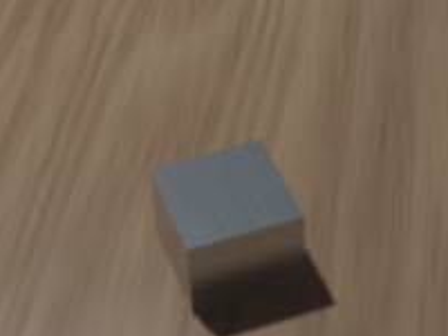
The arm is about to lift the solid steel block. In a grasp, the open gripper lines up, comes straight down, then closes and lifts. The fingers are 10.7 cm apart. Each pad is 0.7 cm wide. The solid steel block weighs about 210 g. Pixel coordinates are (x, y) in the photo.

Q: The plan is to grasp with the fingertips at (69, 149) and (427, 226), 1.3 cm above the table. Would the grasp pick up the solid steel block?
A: No.
